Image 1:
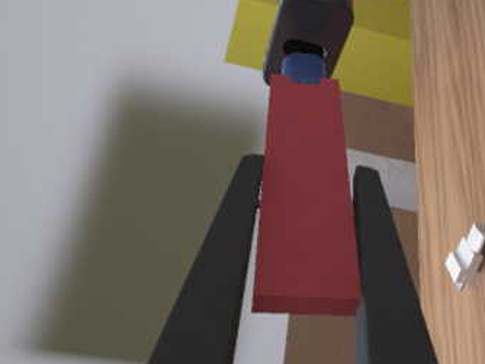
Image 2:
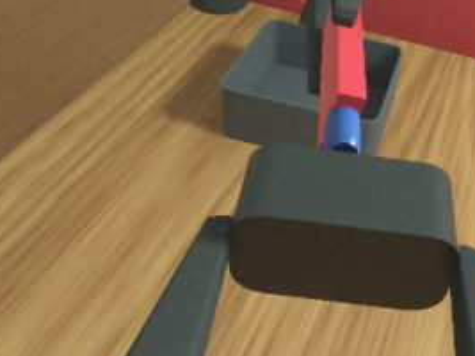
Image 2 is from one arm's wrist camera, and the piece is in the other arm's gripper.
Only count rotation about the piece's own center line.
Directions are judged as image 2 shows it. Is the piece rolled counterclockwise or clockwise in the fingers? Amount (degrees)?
0°
